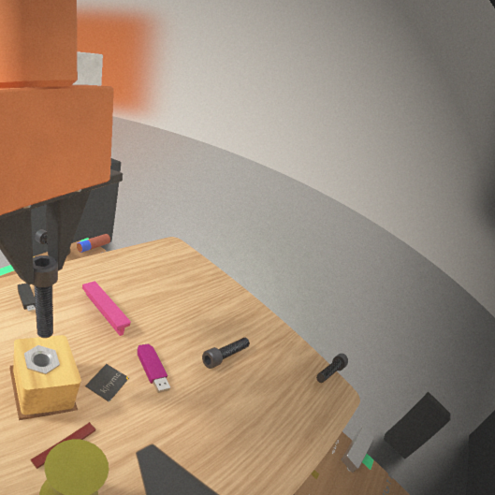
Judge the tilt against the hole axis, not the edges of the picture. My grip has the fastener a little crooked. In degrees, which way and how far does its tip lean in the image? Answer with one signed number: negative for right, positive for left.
-7°

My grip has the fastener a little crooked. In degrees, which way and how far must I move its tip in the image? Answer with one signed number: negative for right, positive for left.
7°
